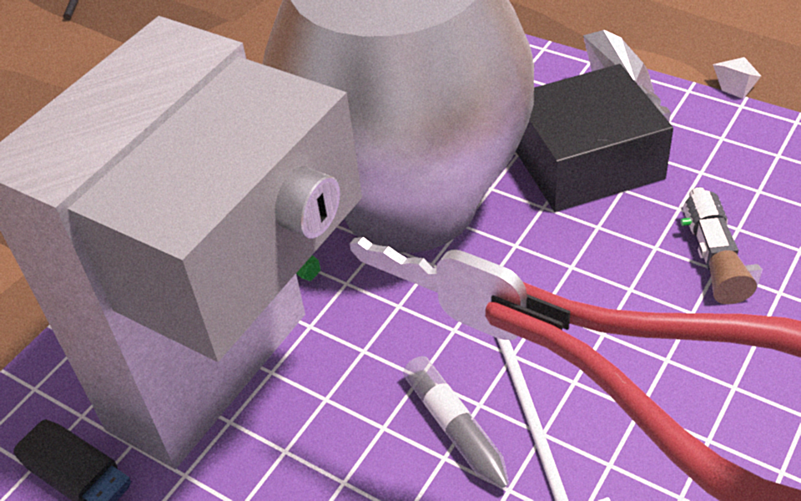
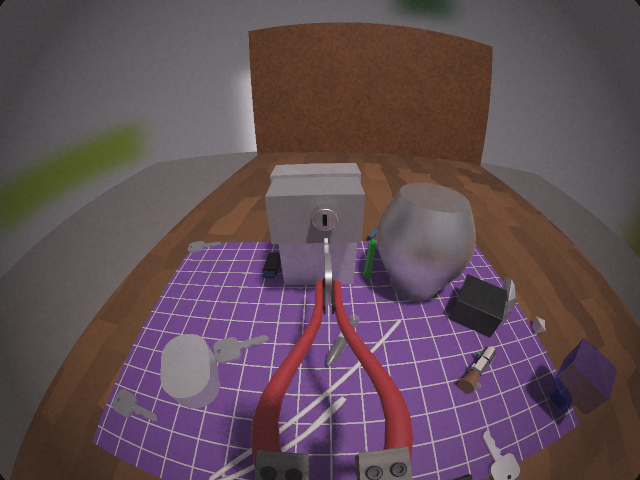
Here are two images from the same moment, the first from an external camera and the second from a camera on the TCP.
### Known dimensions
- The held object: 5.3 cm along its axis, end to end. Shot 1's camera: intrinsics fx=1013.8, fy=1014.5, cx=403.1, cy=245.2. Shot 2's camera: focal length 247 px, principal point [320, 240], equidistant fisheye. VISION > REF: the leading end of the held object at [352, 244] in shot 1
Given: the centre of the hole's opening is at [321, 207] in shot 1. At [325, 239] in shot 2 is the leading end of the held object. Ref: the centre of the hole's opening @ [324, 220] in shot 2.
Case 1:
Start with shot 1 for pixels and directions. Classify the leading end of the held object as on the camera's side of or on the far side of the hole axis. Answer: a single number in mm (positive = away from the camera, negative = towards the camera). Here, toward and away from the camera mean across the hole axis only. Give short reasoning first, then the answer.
Shot 1: tip at [352, 244], hole at [321, 207]
Shot 2: tip at [325, 239], hole at [324, 220]
Let g be the gap along the axis, d the offset away from shot 1's camera, and s the offset downward in shot 1
s ≈ 6.2 mm
In shot 1 it looks 11.7 mm out along the axis: 0.87 g + 0.49 d - 0.01 s = 11.7
In shot 2 it looks 0.3 mm across the axis (right is positive): 0.59 d - 0.81 s = 0.3
Solving: g = 8.4 mm, d = 9.0 mm
=> 9.0
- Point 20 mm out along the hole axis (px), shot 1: [382, 231]
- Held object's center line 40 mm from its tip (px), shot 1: [478, 294]
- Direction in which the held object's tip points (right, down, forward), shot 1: [-0.85, -0.34, 0.40]
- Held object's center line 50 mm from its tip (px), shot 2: [328, 290]
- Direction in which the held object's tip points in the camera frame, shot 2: [-0.01, -0.55, 0.83]
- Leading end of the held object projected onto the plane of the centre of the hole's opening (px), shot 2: [325, 233]
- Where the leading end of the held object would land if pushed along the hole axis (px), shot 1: [328, 234]
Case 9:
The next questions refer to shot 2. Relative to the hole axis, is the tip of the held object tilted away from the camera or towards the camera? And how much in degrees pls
0°
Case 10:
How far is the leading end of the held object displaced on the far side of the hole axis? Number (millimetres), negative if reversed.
11.0
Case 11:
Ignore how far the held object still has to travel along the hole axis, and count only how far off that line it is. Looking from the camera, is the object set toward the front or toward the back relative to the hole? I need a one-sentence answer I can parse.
It is set toward the back.
